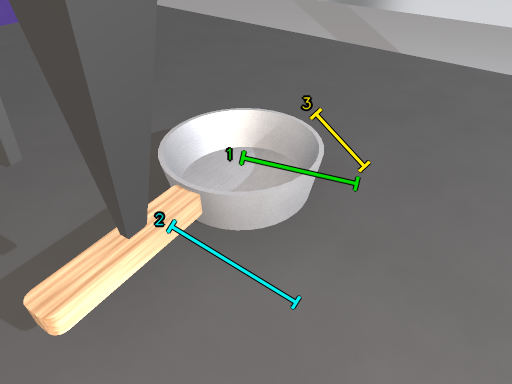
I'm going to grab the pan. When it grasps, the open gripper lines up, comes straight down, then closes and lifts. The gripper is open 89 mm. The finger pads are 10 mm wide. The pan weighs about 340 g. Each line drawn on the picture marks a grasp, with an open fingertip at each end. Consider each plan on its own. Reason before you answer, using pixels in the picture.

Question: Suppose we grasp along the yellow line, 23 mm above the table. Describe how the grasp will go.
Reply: Open fingertips: [316, 113] and [364, 166]
Way in: clear.
Between the pads: nothing. They close 19 mm to the side of it.
Answer: The fingers miss it, and close on air.

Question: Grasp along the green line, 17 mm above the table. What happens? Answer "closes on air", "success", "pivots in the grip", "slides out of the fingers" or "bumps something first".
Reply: Open fingertips: [242, 157] and [356, 183]
Way in: clear.
The fingers overlap it by 19 mm from their tips.
Width at the pads: 9 mm
Once gripped, the pads press on it about 15° from head-on.
Weight: about 340 g
Center of mass: [235, 176], 60 mm horizontally from the middle of where it's gripped
That's more twist than the pads can resist.
Answer: pivots in the grip
